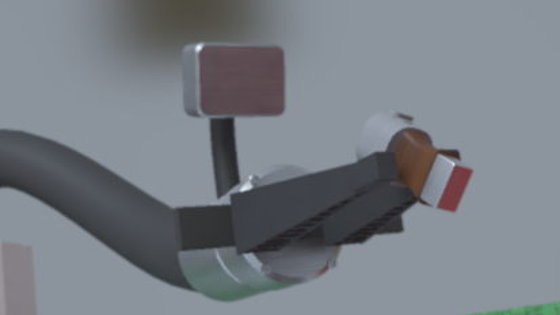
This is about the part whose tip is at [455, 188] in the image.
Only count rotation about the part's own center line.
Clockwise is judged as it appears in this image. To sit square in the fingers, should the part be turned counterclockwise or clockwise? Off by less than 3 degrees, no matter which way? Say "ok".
counterclockwise
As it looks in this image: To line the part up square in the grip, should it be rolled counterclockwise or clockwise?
counterclockwise
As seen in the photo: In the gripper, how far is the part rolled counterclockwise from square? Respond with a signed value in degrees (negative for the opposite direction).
-15
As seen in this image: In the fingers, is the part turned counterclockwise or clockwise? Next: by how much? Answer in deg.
clockwise, 15 degrees
